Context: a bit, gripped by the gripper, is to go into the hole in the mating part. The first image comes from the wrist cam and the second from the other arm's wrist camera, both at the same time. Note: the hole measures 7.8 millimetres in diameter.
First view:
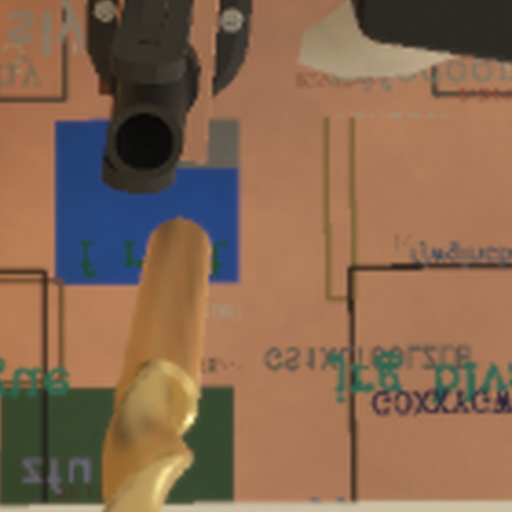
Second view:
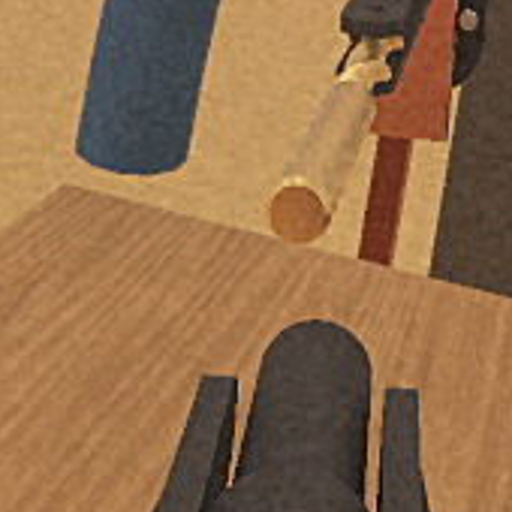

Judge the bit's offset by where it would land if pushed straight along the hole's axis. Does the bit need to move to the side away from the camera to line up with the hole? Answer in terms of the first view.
No
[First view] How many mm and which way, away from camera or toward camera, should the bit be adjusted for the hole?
4.0 mm toward the camera.
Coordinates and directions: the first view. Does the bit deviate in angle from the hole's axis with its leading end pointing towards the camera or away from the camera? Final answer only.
Away
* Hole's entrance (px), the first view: [144, 142]
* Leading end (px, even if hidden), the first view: [179, 248]
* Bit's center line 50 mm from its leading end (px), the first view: [144, 475]
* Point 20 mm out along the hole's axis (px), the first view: [133, 208]
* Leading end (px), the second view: [297, 212]
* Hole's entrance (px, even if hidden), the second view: [315, 376]
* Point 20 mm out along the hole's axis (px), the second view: [331, 269]
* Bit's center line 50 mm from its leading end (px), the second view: [362, 81]
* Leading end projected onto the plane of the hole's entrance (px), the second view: [274, 310]
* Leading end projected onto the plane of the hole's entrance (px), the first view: [185, 176]
